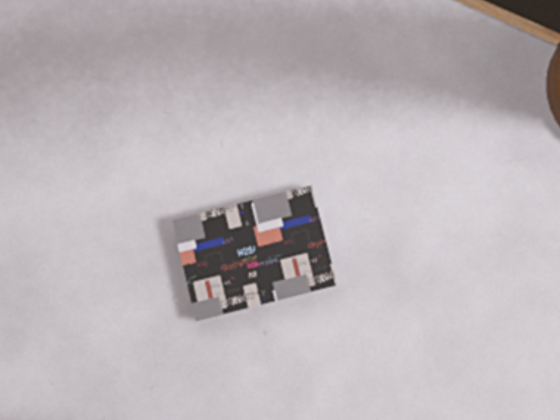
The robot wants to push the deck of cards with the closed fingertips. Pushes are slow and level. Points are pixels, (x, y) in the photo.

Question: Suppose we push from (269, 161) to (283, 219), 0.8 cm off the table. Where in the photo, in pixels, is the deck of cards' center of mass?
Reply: (255, 252)

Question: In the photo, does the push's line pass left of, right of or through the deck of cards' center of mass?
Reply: Right of it

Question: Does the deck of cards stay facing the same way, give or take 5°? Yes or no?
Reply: No
